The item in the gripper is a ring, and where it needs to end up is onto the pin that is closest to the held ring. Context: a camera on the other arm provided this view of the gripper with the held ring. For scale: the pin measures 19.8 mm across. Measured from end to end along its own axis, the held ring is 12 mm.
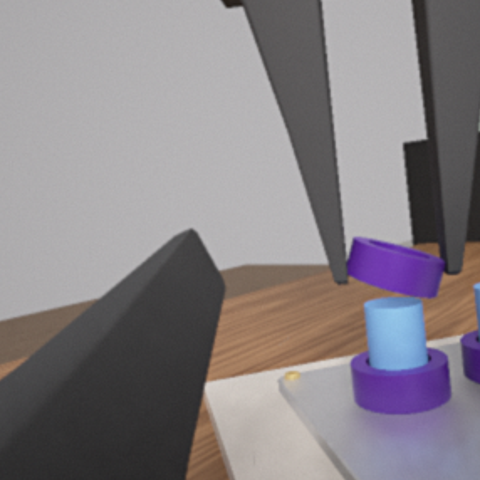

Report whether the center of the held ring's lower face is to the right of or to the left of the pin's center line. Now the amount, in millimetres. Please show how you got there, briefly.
Lower end at (390, 283), pin at (392, 302)
Gap along the axis ≈ 5.7 mm
Pushed straight on, it lands at (391, 299)
Its miss has a component of 0.5 px to the left
Scale that way ≈ 2.9 px/mm
Offset = 0.5 / 2.9 = 0.2 mm
Answer: left, 0.2 mm

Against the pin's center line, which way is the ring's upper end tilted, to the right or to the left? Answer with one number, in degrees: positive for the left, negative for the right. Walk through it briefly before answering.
Lower end at (390, 283)
10 mm back along its center line: (397, 255)
If it were straight, that would be at (387, 254)
The difference has a component of 9.7 px to the right
At about 2.86 px/mm, that's 9.7 / 2.86 = 3.4 mm
Its upper end leans asin(3.4 / 10) = 20° that way, so its lower end points to the left
Answer: -20

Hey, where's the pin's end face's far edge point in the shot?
(392, 297)

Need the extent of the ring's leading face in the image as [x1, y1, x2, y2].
[344, 269, 436, 298]

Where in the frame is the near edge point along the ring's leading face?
(391, 291)

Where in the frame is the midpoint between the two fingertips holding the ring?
(396, 276)

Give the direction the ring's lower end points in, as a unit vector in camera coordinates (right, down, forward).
[-0.24, 0.97, 0.03]

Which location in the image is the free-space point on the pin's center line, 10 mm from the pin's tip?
(389, 273)

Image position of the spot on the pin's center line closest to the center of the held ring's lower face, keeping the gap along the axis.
(391, 286)

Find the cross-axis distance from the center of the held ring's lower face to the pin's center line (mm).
6.0 mm
